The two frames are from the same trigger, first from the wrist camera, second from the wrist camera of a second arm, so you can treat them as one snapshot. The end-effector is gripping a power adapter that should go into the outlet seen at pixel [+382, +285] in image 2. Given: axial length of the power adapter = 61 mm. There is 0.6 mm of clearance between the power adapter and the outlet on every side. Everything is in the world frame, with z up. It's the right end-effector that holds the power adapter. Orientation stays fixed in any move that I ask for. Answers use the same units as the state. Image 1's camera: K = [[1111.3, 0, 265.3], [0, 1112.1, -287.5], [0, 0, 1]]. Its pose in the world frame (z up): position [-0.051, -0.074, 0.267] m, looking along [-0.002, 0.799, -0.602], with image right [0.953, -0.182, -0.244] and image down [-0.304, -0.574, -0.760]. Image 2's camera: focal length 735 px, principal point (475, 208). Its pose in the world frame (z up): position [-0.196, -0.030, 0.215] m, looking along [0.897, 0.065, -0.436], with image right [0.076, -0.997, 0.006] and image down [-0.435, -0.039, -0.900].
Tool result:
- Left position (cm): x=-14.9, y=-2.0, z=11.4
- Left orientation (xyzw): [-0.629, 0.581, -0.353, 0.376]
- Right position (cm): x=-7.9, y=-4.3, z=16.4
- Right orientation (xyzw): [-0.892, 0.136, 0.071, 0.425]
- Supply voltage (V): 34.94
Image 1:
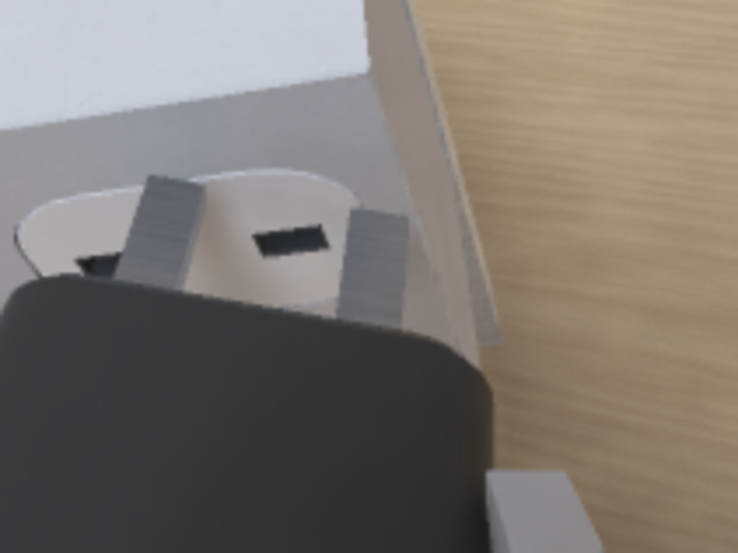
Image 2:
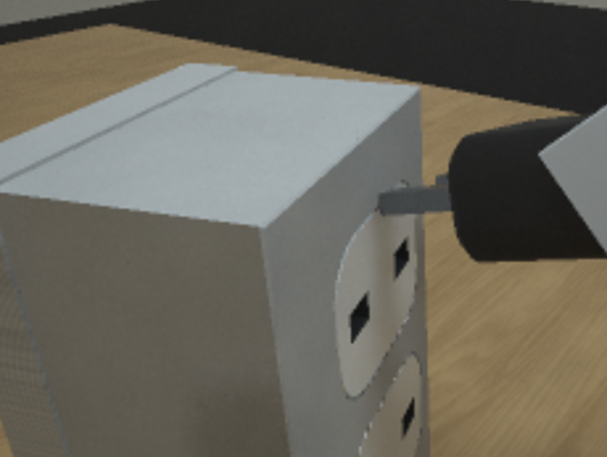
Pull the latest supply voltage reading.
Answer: 34.94 V
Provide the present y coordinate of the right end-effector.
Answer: -4.3
